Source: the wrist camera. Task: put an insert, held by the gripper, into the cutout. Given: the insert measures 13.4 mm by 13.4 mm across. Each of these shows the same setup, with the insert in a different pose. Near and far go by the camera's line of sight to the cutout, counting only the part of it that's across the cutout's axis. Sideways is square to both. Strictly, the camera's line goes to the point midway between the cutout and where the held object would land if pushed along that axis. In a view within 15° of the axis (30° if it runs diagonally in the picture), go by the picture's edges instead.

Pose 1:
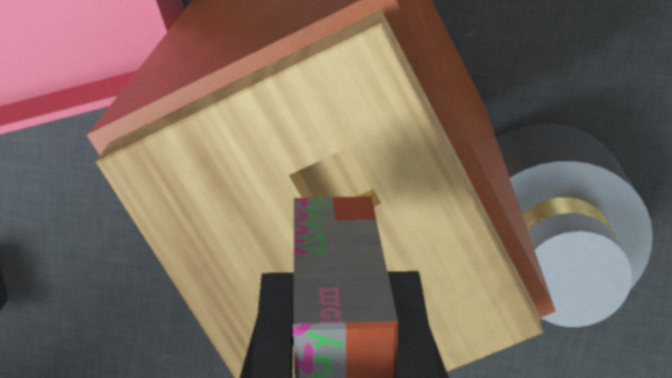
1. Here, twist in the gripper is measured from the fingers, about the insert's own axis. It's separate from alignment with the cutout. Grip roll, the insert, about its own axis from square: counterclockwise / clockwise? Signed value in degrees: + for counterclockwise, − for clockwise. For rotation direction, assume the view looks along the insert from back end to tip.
0
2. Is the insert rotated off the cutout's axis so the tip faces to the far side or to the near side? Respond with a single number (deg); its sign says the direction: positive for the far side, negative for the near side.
3
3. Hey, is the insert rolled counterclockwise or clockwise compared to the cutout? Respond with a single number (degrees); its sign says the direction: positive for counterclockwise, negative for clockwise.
-27
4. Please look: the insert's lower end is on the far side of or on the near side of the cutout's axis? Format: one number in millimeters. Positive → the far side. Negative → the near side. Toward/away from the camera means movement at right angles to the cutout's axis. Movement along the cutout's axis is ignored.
-3
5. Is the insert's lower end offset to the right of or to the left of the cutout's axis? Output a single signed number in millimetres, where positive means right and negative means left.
0

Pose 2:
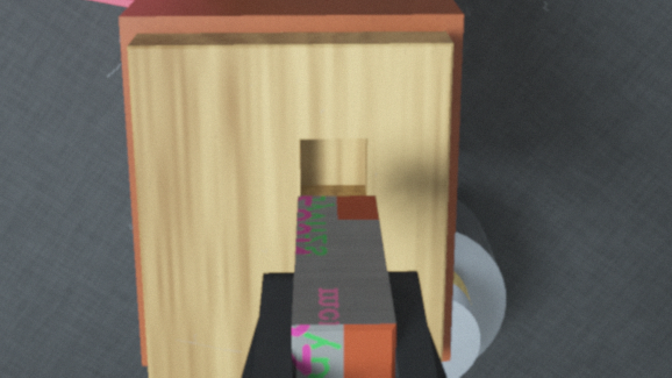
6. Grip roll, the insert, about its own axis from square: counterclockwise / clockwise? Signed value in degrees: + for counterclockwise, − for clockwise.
0
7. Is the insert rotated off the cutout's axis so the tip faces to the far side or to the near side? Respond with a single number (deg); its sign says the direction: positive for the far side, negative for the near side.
0
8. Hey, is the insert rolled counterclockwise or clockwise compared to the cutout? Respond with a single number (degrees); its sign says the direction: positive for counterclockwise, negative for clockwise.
0
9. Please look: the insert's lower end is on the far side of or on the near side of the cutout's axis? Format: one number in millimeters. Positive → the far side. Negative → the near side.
0
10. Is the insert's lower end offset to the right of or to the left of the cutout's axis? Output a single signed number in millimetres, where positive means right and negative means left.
0

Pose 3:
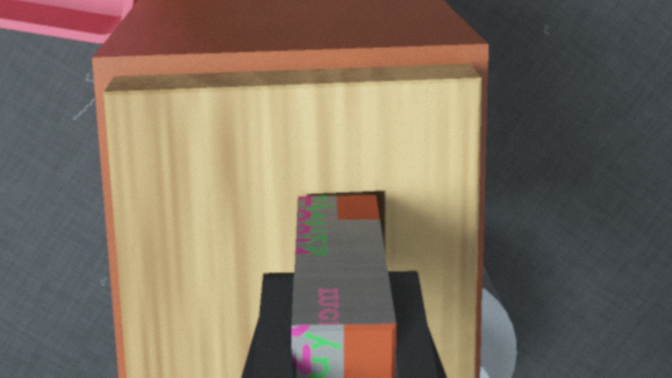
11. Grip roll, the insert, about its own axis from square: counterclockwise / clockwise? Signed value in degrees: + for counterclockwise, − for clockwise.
0
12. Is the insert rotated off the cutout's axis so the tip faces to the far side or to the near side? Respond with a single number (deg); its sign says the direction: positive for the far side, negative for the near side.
-1
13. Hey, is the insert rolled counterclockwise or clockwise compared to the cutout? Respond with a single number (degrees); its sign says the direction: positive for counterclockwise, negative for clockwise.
-1
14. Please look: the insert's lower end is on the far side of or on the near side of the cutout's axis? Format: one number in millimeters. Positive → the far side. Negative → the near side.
0
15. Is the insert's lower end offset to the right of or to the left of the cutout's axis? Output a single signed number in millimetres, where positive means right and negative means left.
-2

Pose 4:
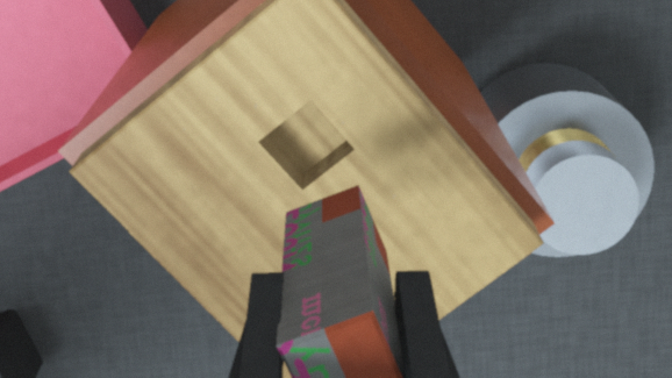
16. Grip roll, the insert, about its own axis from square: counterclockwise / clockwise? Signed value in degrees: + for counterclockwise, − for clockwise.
22
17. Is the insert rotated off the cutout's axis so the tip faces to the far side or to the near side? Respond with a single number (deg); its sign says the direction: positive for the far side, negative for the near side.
0
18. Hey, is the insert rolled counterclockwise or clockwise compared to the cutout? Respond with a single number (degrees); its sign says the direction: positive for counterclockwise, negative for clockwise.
-18
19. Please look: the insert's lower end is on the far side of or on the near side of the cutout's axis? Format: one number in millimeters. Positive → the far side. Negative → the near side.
6
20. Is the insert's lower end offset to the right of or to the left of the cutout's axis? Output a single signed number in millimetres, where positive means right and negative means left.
5

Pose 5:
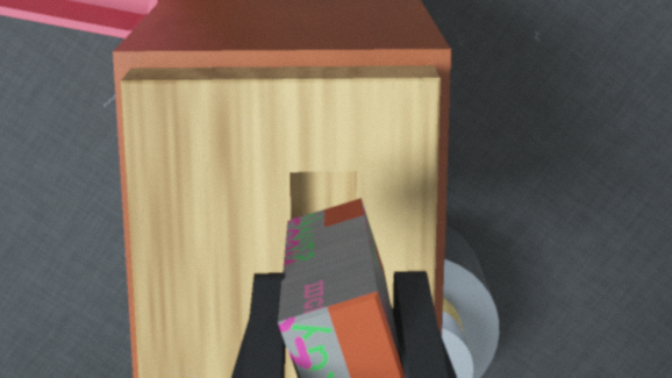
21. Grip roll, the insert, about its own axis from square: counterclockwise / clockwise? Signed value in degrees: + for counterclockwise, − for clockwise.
17
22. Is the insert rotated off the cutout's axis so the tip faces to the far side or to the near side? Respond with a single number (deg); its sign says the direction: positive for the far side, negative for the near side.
6
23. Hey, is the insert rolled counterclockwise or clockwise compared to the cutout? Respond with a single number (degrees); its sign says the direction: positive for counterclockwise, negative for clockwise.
17
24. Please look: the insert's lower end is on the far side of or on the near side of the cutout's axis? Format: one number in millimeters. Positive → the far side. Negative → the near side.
-4
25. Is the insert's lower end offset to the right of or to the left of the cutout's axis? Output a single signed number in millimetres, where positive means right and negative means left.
2

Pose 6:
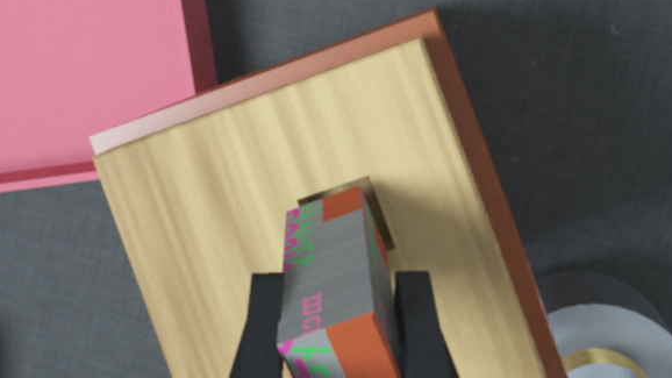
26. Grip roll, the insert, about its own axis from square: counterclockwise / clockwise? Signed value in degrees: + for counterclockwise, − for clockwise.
21
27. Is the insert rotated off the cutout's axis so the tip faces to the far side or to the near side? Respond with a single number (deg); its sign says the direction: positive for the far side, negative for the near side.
-9
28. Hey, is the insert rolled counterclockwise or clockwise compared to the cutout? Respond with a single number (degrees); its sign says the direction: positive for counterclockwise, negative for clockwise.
0
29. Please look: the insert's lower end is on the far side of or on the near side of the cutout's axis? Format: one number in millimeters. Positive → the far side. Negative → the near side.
1
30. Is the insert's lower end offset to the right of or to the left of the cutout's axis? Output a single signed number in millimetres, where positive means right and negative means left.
-1

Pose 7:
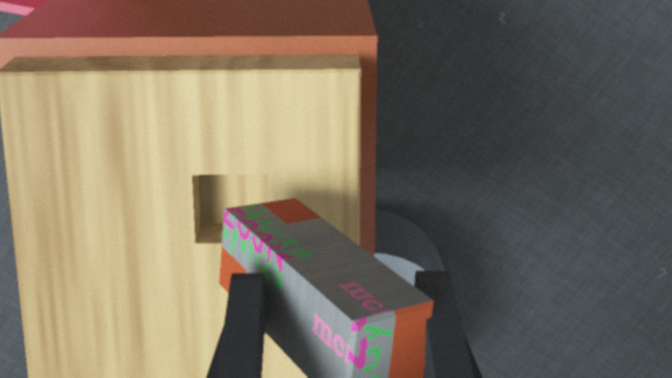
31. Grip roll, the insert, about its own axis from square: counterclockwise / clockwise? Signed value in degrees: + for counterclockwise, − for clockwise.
-7
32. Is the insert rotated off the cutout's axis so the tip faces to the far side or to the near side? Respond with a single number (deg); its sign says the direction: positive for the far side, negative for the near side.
6
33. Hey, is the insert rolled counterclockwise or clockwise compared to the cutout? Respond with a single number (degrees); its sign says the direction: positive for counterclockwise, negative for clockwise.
-7
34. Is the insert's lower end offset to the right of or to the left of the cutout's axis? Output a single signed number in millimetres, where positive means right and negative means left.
5

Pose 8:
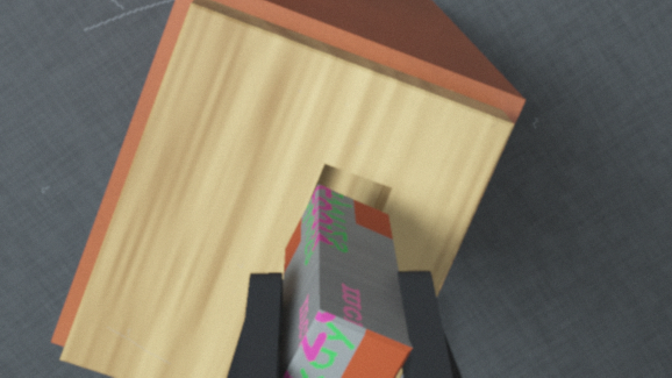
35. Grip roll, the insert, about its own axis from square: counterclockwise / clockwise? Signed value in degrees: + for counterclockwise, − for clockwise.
-26
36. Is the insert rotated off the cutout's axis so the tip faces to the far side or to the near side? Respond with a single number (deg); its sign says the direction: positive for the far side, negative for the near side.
-3
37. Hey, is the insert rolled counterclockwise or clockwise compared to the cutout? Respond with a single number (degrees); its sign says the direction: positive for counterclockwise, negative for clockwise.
-4
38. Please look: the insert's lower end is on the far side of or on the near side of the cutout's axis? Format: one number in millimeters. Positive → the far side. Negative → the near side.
-1
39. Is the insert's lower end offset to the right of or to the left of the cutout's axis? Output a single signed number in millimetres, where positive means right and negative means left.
-2
